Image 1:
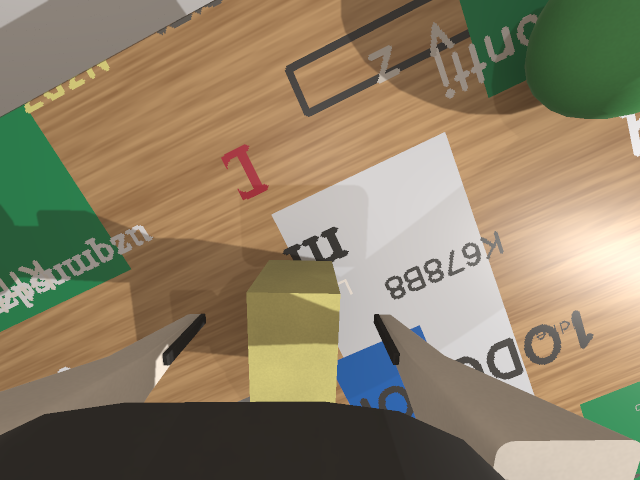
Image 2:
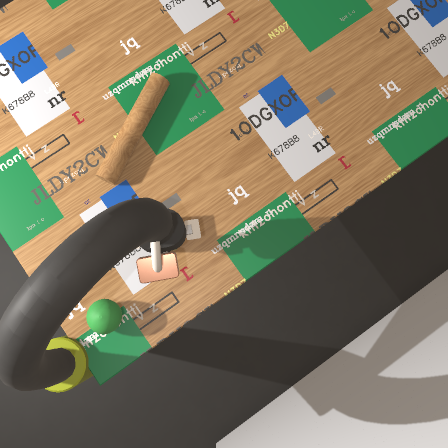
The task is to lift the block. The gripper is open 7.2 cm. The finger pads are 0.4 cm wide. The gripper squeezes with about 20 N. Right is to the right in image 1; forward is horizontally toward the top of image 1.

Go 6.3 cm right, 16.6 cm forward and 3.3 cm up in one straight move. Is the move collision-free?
Yes
